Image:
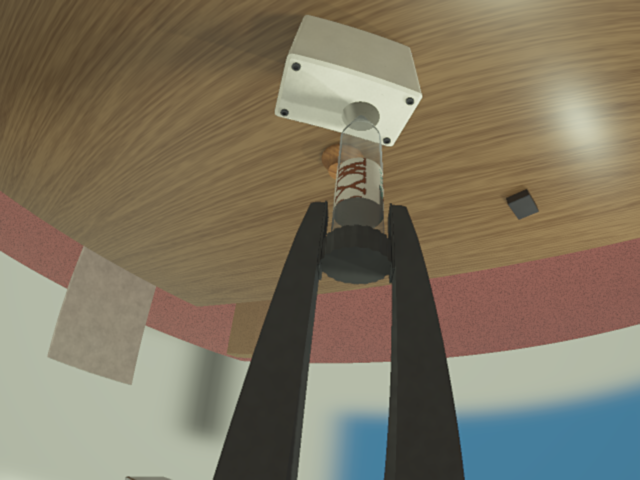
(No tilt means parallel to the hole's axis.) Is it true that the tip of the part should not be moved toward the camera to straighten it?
No
